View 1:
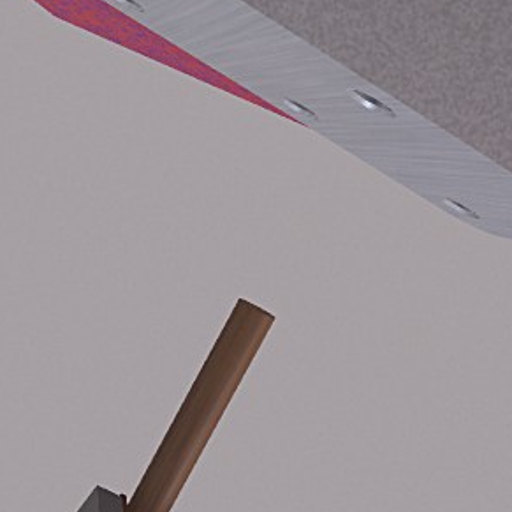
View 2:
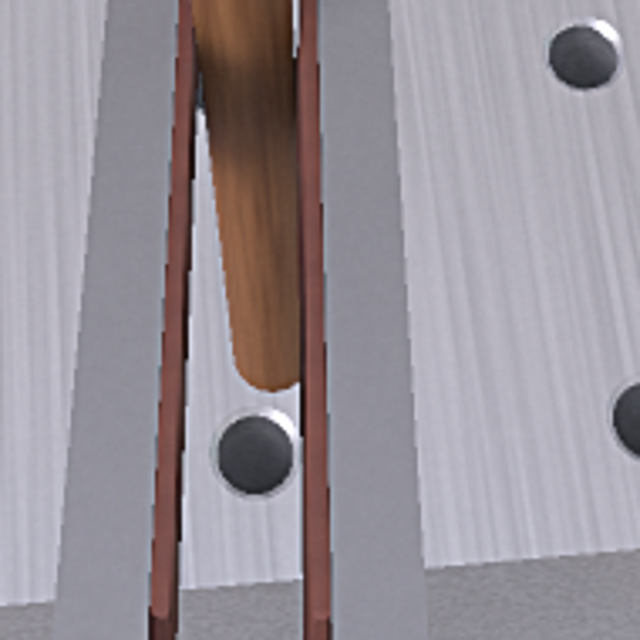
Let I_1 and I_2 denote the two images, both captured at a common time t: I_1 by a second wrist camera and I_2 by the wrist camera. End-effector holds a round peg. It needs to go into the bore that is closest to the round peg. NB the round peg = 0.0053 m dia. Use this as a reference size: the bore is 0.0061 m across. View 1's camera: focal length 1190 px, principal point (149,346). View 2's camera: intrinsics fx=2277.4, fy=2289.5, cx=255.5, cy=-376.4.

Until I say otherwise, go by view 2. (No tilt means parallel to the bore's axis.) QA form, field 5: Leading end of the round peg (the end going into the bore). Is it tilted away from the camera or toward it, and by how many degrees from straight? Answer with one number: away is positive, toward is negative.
-5°
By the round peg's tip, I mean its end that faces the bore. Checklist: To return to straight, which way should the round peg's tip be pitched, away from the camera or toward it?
The tip should be pitched 5° away from the camera.
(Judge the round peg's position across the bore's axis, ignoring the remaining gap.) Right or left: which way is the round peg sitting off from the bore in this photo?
right
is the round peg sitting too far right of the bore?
yes
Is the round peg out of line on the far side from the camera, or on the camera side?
On the camera side, 2.7 mm.
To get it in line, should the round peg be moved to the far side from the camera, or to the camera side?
To the far side from the camera, 2.7 mm.
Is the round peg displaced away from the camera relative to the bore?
No
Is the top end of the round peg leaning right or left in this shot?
Left.
